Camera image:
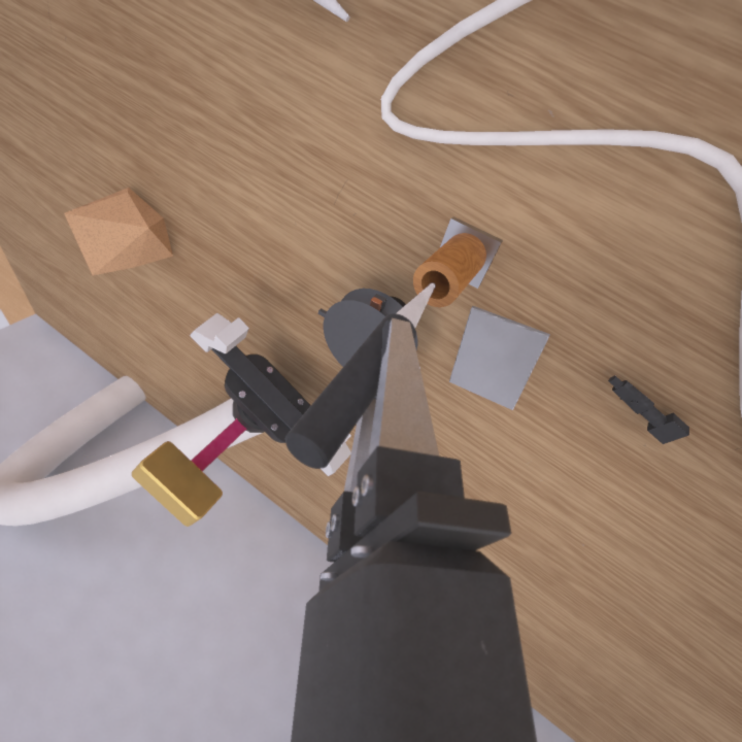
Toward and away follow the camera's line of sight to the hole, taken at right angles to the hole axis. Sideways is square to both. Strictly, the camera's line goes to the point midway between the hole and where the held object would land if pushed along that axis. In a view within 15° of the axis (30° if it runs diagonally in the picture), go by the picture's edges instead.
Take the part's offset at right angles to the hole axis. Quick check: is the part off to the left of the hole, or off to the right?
It's off to the left.
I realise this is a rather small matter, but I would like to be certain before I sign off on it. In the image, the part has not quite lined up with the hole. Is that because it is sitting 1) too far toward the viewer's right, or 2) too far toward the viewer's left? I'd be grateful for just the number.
2
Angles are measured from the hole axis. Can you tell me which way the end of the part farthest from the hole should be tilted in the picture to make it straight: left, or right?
Left
